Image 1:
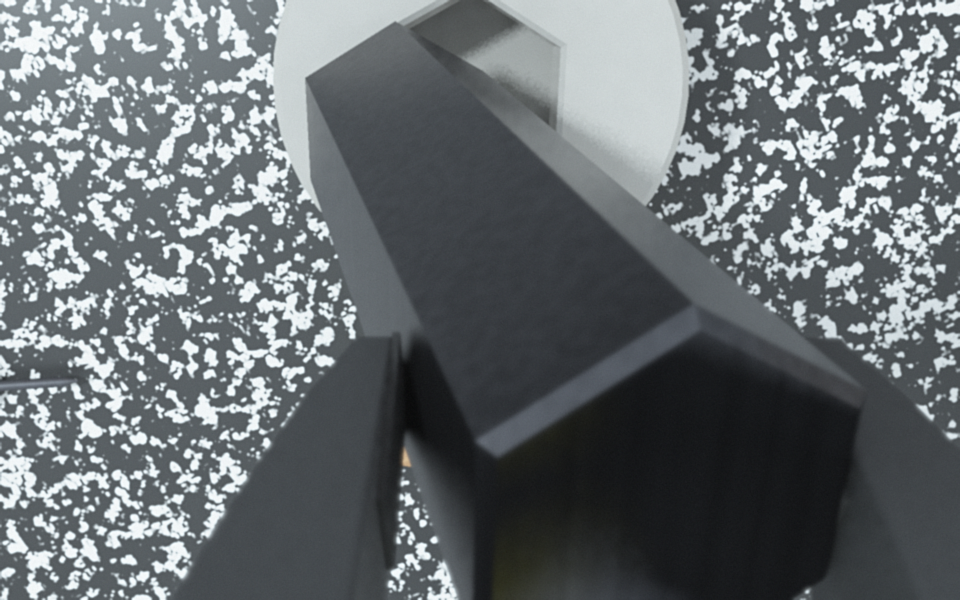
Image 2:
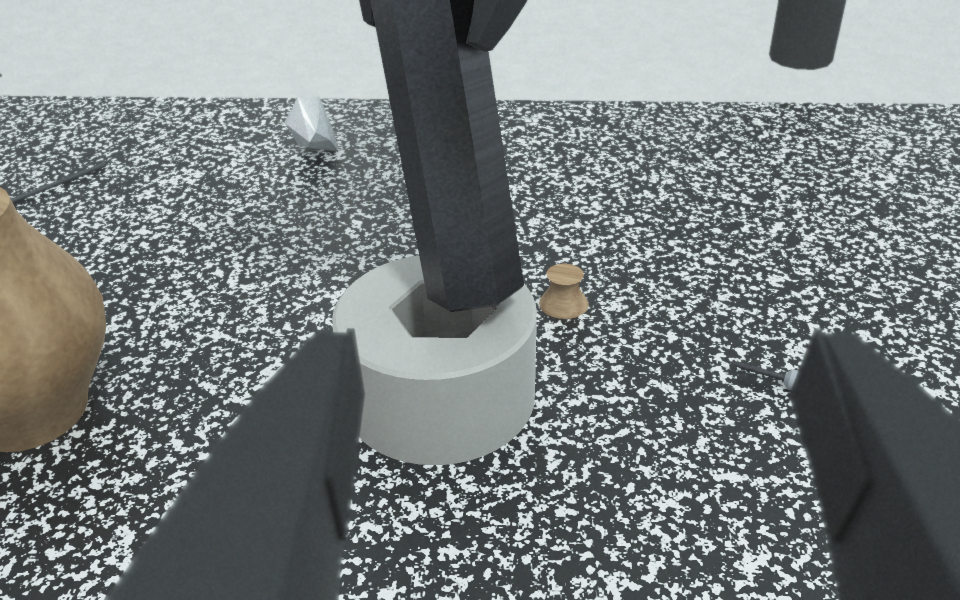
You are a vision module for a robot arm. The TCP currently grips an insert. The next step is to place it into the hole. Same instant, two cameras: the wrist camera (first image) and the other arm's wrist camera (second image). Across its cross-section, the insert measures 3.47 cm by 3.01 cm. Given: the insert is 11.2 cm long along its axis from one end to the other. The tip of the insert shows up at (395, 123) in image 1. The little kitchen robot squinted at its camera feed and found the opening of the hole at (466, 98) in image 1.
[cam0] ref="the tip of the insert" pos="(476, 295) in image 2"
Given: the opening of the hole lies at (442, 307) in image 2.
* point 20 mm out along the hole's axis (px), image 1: (464, 107)
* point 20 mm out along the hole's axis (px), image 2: (440, 262)
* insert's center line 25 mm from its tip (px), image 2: (464, 227)
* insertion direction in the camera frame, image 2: [0.02, 0.80, 0.60]
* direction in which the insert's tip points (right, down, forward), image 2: [0.16, 0.93, 0.34]
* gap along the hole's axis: 7.6 mm
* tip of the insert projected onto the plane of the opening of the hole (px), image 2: (476, 312)
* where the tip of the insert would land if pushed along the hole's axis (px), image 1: (399, 119)
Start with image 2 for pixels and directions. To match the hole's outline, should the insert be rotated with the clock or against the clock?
with
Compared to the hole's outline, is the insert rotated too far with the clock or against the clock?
against
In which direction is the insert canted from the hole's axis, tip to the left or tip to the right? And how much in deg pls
right, 7°
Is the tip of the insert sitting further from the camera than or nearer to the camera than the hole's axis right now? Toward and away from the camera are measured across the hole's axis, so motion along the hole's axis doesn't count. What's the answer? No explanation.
nearer
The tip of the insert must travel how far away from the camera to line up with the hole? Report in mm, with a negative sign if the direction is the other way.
3.5
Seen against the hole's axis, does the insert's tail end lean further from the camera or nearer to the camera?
further
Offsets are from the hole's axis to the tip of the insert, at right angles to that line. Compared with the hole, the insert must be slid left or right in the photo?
Left
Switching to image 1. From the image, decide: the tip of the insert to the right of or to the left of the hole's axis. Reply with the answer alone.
left
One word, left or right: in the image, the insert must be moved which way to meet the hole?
right
